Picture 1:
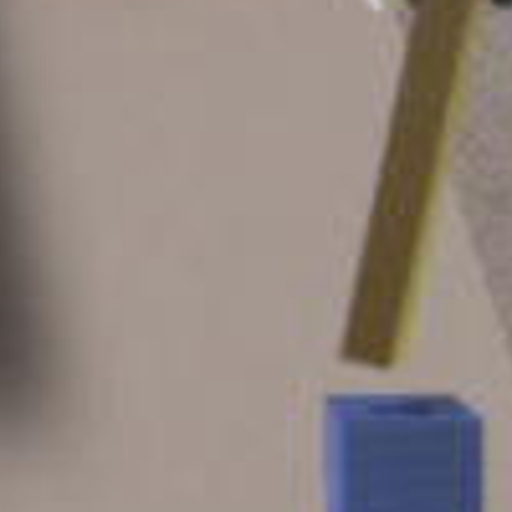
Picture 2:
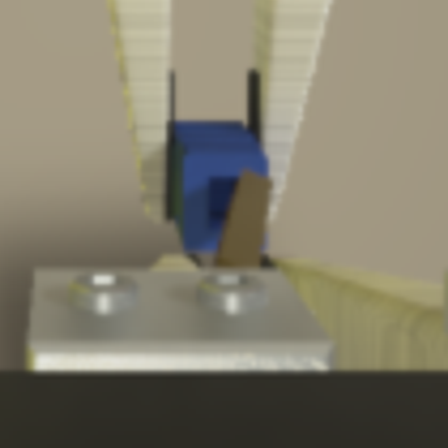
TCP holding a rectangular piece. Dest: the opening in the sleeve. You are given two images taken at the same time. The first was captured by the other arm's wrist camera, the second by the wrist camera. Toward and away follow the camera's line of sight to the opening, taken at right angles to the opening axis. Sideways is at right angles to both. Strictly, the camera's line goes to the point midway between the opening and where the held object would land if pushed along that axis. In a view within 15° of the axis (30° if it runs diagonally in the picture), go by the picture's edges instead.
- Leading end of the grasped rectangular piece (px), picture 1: (370, 362)
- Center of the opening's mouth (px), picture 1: (399, 406)
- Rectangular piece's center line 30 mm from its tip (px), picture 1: (437, 60)
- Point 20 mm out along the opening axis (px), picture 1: (398, 205)
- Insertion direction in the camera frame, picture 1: [0.01, 1.00, 0.04]
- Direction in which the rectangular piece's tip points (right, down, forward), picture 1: [-0.21, 0.98, 0.05]
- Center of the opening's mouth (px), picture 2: (225, 203)
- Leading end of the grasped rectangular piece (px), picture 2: (250, 196)
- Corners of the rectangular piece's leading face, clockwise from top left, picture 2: (242, 167), (273, 179), (257, 224), (226, 212)
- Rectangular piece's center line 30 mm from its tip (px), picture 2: (236, 257)
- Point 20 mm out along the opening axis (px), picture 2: (244, 243)
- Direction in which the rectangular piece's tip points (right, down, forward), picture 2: [0.21, -0.10, 0.97]
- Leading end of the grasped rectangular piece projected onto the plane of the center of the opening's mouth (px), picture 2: (245, 187)
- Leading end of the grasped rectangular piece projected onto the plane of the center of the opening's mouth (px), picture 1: (370, 411)
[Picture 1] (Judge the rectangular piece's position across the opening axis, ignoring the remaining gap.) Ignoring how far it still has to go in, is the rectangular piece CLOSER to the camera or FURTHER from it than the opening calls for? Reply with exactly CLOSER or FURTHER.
CLOSER
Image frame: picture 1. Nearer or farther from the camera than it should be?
nearer
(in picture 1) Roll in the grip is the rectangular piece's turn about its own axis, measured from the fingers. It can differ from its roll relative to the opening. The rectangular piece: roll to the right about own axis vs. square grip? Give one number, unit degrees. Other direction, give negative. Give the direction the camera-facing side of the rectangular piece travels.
-18
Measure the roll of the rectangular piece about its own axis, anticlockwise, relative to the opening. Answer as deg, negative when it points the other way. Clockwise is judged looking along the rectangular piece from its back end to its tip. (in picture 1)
-18
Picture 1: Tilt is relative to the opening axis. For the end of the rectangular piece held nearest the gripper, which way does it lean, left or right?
right
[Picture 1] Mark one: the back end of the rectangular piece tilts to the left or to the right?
right
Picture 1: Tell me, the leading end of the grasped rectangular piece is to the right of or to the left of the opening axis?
Left
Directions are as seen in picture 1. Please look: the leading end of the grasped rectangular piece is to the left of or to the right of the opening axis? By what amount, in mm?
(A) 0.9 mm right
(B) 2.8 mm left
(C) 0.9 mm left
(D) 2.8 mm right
B
